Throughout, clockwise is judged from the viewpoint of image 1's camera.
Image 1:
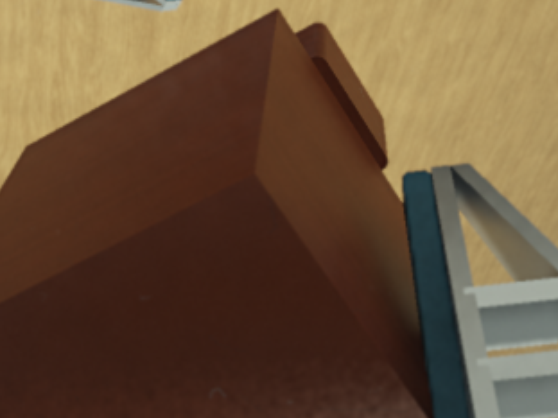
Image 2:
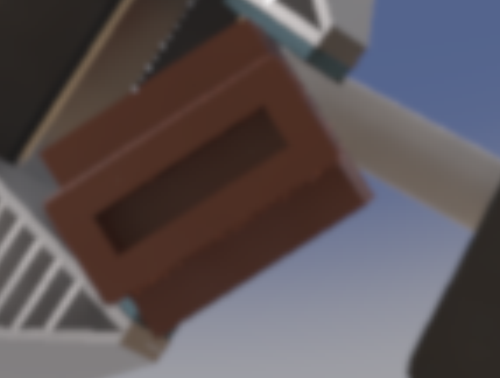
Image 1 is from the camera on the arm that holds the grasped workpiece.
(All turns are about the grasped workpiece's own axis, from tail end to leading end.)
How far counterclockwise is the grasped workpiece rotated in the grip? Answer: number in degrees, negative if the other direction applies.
23.3
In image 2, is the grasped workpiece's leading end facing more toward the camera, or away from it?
toward
